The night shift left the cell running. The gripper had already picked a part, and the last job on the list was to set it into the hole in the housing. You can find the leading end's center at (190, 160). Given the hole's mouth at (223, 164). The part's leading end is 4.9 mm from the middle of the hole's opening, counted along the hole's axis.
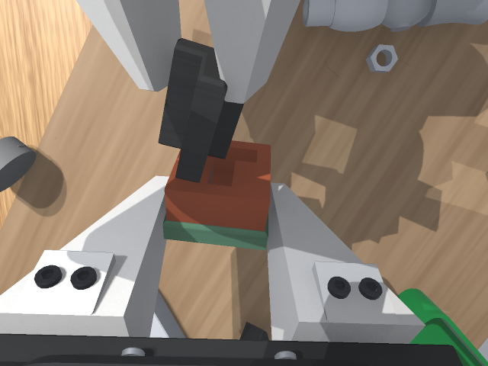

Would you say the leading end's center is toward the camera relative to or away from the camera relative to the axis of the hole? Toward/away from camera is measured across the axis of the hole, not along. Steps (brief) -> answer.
Leading end at (190, 160), hole at (223, 164)
Gap along the axis ≈ 4.9 mm
Pushed straight in, it lands at (190, 171)
Its miss has a component of 8.2 px toward the camera
Scale that way ≈ 1.65 px/mm
Offset = 8.2 / 1.65 = 5.0 mm
So: Toward

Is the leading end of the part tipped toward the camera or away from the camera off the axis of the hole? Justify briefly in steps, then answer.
If it were straight, the part would be seen about 55° from end-on
It's seen about 53° from end-on
Its tail end leans 55 - 53 = 2° toward the camera, so its leading end points away from the camera
So: Away

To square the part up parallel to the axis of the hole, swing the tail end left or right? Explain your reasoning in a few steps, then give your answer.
Leading end at (190, 160)
30 mm back along its center line: (211, 79)
If it were straight, that would be at (189, 73)
The difference has a component of 22.2 px right
At about 3.53 px/mm, that's 22.2 / 3.53 = 6.3 mm
Its tail end leans asin(6.3 / 30) = 12° that way, so its leading end points left
So: Left
